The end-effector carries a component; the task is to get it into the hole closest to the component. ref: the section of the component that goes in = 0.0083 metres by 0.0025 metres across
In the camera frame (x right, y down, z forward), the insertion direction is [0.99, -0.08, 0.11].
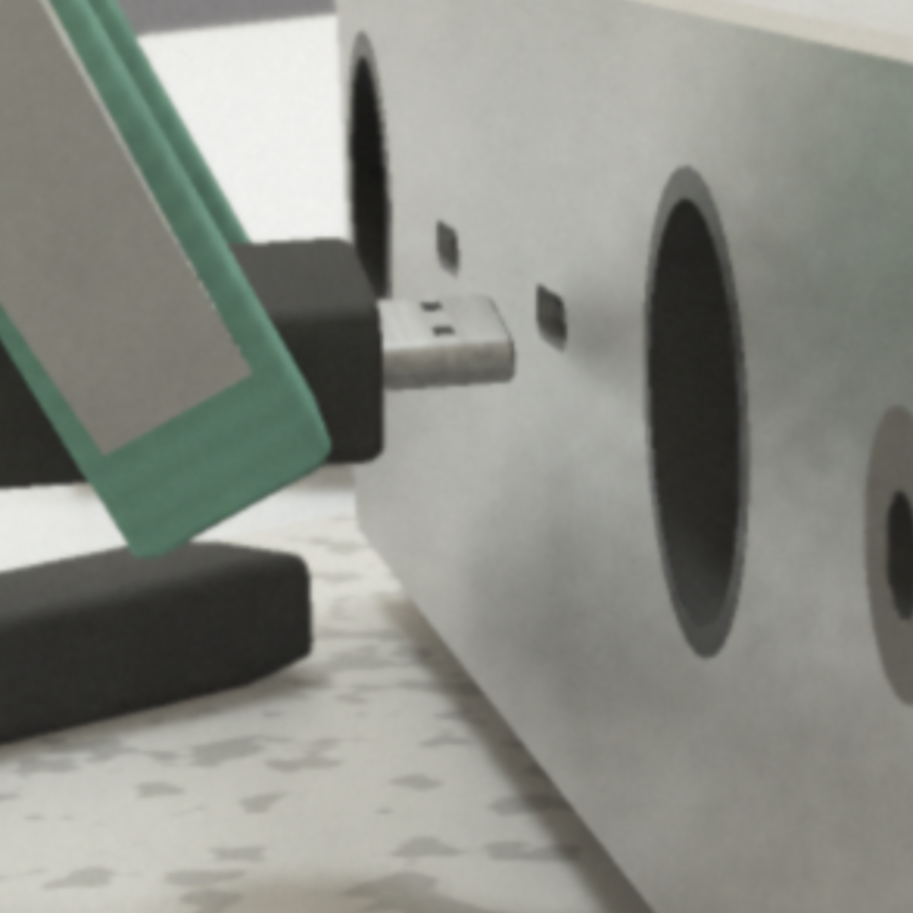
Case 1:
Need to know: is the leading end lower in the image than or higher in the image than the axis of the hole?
Lower

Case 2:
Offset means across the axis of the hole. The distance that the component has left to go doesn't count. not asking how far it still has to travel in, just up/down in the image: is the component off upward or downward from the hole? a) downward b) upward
a

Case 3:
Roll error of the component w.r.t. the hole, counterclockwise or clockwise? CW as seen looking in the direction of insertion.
Clockwise

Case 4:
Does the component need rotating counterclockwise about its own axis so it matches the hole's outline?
Yes

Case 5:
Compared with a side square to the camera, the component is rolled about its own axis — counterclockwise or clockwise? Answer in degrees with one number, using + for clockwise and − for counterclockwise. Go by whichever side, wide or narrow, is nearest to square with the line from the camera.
20

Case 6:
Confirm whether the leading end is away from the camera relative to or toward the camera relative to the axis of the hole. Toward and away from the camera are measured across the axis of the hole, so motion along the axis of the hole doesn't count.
Away

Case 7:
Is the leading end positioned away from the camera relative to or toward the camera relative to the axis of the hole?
Away

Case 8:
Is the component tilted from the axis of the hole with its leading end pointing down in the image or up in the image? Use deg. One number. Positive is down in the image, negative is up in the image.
-1

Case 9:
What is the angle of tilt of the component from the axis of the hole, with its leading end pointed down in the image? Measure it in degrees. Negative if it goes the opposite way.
-1

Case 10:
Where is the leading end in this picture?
(502, 337)

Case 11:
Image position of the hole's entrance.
(550, 318)

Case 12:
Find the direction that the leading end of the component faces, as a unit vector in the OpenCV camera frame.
[0.99, -0.09, 0.11]

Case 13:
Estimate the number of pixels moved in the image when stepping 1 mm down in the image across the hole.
20.2

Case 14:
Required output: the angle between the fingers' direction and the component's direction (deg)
64 deg

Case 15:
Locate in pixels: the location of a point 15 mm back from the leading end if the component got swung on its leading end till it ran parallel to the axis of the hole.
(209, 354)

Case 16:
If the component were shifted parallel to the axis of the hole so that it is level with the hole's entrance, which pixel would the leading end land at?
(542, 335)
